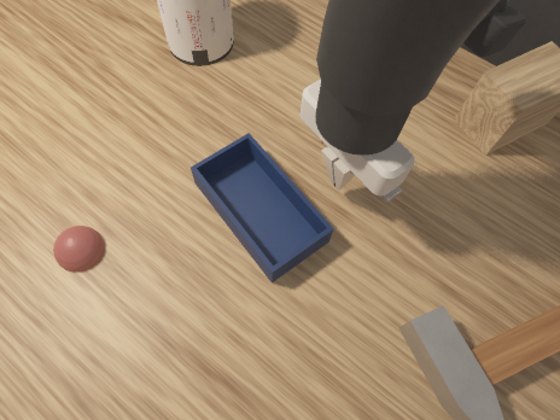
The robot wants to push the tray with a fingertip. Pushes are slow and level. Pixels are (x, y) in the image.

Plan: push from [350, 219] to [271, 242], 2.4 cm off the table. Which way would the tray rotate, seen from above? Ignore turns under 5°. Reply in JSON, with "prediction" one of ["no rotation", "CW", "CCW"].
{"prediction": "CW"}
